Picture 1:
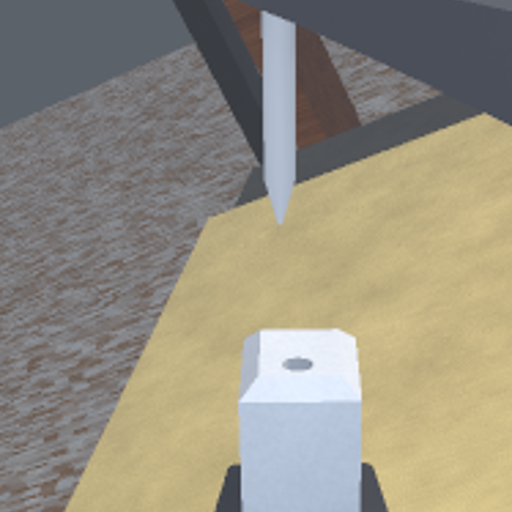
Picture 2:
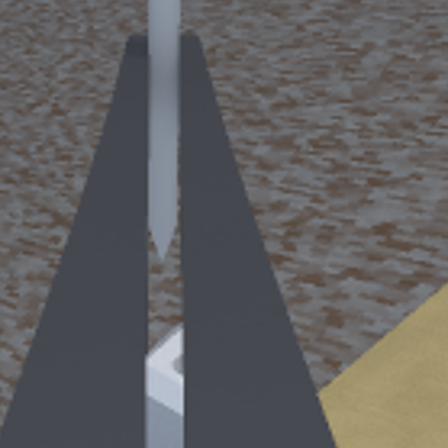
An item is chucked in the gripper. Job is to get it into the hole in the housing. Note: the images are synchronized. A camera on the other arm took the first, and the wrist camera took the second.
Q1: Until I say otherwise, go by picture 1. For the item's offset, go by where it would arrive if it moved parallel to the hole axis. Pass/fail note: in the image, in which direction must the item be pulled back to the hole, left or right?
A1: Right
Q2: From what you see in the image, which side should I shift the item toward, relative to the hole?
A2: The right
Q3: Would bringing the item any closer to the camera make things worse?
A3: Yes
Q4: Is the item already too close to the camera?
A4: Yes
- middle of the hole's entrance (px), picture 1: (297, 364)
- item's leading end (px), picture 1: (280, 224)
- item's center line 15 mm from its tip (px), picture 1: (279, 89)
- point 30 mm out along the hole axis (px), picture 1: (295, 118)
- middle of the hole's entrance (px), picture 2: (186, 364)
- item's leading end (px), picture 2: (162, 257)
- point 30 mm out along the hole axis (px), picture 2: (187, 179)
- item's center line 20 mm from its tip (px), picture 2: (163, 123)
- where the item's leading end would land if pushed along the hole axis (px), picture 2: (162, 370)
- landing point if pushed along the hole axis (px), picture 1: (282, 374)
